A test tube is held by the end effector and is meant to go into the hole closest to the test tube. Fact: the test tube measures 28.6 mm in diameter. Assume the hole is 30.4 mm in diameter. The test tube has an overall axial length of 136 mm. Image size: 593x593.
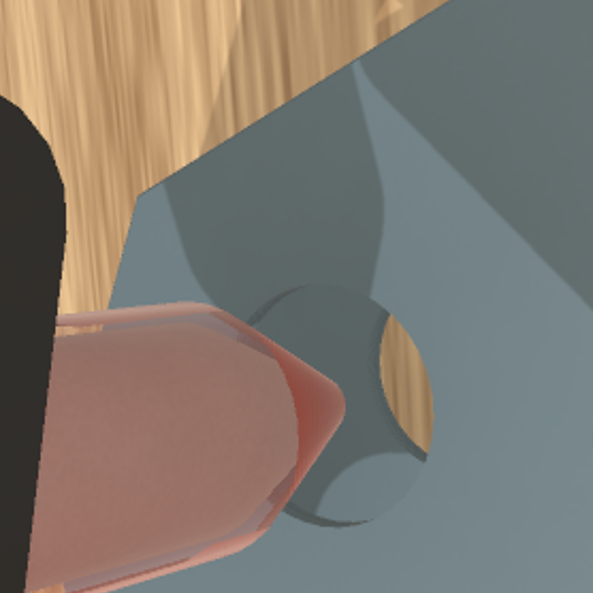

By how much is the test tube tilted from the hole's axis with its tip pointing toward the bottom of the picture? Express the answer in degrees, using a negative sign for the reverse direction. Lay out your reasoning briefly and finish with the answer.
Tip at [319, 405]
30 mm back along its center line: [162, 437]
If it were straight, that would be at [156, 449]
The difference has a component of 10.4 px toward the top of the picture
At about 9.2 px/mm, that's 10.4 / 9.2 = 1.1 mm
Its rear end leans asin(1.1 / 30) = 2° that way, so its tip points toward the bottom of the picture
Answer: +2

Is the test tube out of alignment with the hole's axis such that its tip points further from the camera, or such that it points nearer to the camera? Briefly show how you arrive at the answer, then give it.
If it were straight, the test tube would be seen about 36° from end-on
It's seen about 34° from end-on
Its rear end leans 36 - 34 = 2° nearer to the camera, so its tip points further from the camera
Answer: Further

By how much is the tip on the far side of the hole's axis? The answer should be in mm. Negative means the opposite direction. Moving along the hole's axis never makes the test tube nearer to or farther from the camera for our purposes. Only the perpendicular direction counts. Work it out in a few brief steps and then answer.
Tip at [319, 405], hole at [320, 407]
Gap along the axis ≈ 1.9 mm
Pushed straight in, it lands at [328, 403]
Its miss has a component of 8.5 px nearer to the camera
Scale that way ≈ 6.88 px/mm
Offset = 8.5 / 6.88 = 1.2 mm
Answer: -1.2
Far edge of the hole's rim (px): [227, 433]
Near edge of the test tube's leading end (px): [344, 398]
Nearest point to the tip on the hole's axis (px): [311, 410]
